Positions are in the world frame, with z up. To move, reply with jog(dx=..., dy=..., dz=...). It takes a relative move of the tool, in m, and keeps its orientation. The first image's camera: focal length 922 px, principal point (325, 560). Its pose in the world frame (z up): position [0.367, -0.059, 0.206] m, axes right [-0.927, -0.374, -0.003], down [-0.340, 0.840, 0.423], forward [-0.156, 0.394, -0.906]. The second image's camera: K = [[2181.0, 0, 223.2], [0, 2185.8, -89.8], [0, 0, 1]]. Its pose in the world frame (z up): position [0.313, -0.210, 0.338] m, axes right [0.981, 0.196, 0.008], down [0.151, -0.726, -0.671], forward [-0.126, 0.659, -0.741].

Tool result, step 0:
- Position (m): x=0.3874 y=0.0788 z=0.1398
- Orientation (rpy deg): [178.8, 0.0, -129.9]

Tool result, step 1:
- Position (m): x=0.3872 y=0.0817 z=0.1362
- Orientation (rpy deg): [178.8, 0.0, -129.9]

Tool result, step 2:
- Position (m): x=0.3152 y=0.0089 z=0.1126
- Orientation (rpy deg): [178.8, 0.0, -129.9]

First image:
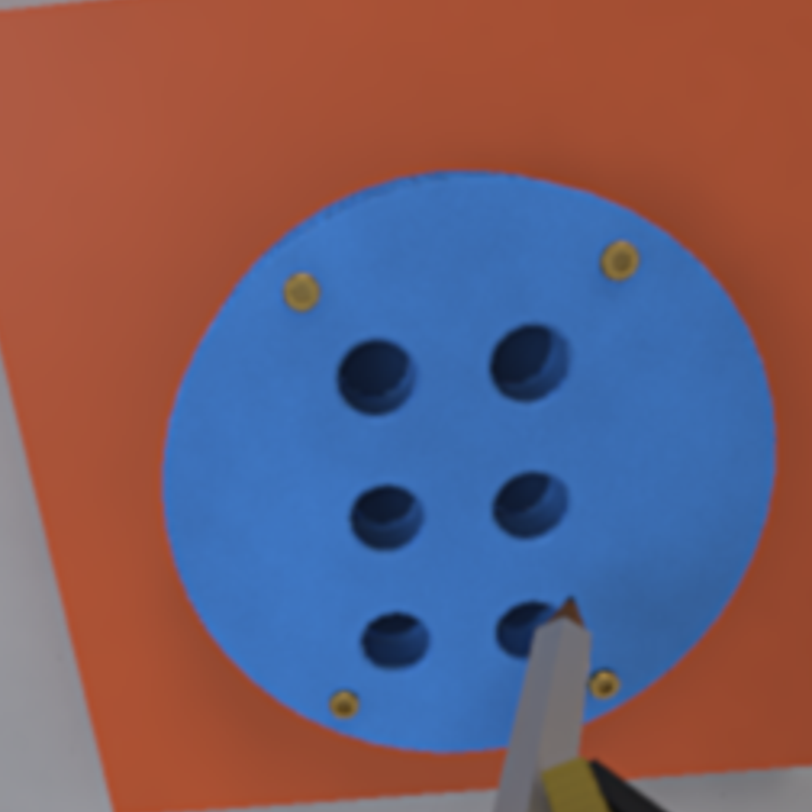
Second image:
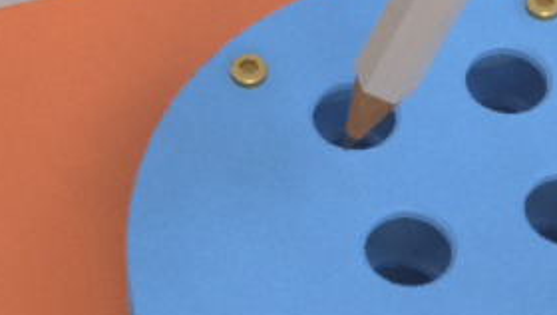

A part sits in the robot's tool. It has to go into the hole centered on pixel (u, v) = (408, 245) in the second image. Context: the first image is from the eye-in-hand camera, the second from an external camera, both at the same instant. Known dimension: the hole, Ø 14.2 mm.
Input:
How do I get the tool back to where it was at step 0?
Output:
jog(dx=0.0722, dy=0.0699, dz=0.0272)
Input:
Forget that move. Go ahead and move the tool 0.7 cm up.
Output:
jog(dx=0.0000, dy=0.0000, dz=0.0070)
